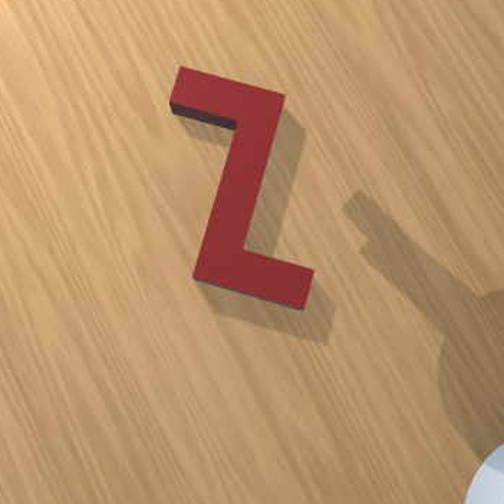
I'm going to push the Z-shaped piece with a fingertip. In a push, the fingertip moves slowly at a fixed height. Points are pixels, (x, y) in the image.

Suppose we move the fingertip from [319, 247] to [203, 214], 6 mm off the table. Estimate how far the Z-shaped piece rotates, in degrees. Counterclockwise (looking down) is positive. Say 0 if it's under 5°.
-24
